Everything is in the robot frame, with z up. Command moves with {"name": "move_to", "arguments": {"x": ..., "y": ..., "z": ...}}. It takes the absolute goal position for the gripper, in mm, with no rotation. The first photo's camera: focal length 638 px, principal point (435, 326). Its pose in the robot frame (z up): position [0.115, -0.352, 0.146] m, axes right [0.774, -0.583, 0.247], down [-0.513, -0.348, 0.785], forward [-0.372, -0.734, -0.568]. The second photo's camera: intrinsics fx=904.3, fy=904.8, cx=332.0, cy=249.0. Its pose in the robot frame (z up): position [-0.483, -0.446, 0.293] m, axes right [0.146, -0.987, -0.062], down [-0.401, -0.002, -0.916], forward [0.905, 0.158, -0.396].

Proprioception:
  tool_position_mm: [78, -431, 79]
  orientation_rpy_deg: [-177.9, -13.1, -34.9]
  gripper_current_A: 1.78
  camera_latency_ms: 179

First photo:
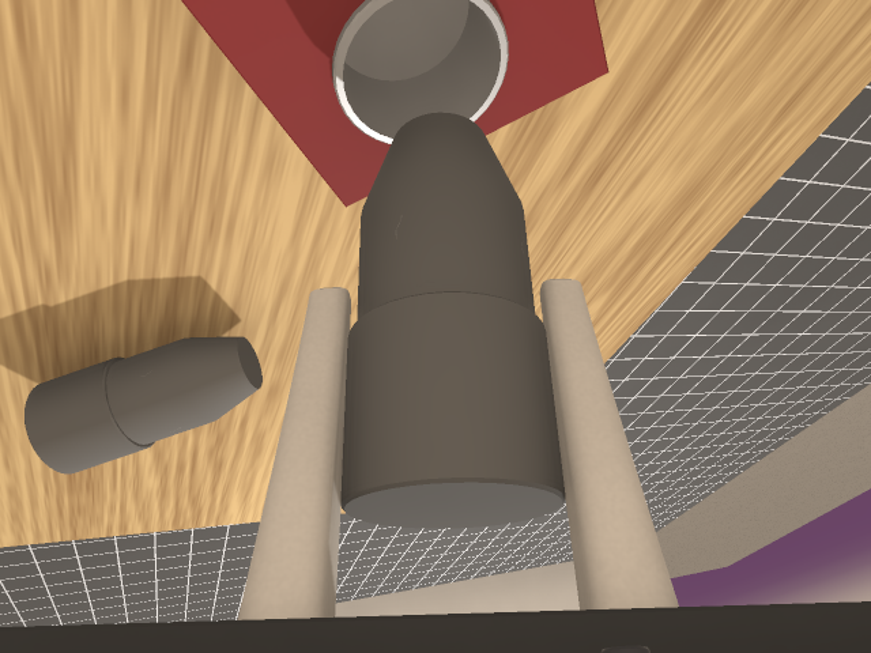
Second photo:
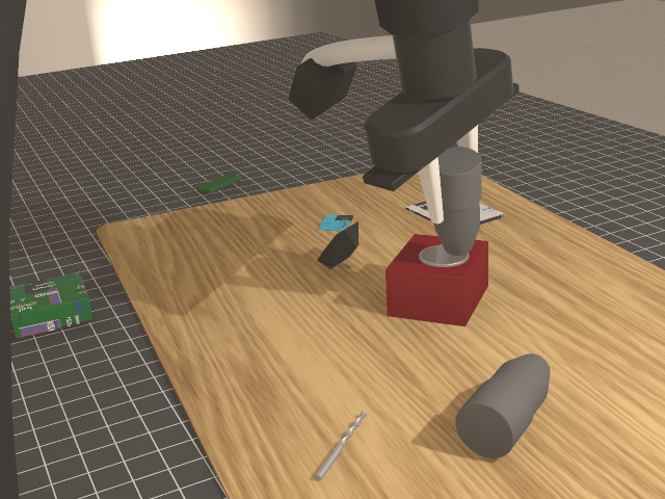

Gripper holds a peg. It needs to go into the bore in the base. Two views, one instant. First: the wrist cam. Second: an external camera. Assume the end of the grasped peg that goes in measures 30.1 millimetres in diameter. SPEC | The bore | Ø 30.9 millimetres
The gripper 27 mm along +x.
{"name": "move_to", "arguments": {"x": 105, "y": -431, "z": 79}}
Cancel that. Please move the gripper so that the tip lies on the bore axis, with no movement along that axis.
{"name": "move_to", "arguments": {"x": 84, "y": -421, "z": 79}}
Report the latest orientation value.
[-177.9, -13.1, -34.9]
